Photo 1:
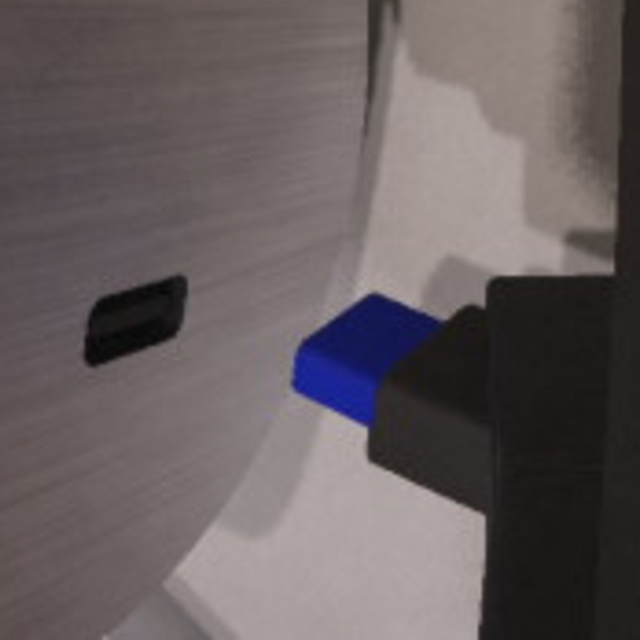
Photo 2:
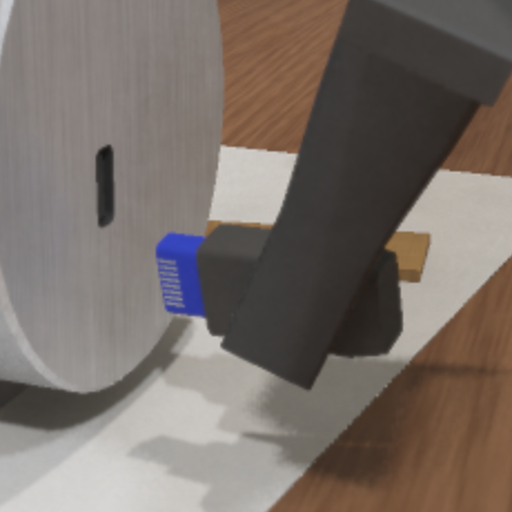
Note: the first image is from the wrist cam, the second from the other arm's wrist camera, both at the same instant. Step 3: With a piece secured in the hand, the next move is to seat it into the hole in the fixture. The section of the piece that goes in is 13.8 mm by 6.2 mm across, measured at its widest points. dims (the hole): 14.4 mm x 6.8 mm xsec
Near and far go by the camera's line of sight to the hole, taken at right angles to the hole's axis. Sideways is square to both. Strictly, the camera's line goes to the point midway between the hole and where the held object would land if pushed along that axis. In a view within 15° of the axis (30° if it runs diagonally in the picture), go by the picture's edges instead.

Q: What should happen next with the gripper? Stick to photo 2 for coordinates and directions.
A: Tilt the piece's tail end 6° away from the viewer, pivoting on its leading end. Roll it 12° clockwise, as seen from its tail end. Shift the piece 13.6 mm toward the top of the picture and 3.6 mm toward the viewer. Then push it straight in.
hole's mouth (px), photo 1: (138, 319)
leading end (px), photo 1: (334, 339)
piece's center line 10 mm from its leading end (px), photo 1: (427, 382)
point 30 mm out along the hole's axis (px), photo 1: (449, 439)
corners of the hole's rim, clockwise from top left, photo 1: (89, 300), (190, 270), (181, 336), (81, 371)
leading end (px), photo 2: (168, 272)
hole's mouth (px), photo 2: (105, 186)
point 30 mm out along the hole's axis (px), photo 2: (267, 202)
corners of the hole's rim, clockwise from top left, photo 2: (95, 150), (112, 142), (115, 220), (97, 231)
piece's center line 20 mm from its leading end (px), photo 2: (272, 287)
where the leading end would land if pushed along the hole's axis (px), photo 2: (105, 264)
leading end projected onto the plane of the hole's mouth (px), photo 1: (225, 299)
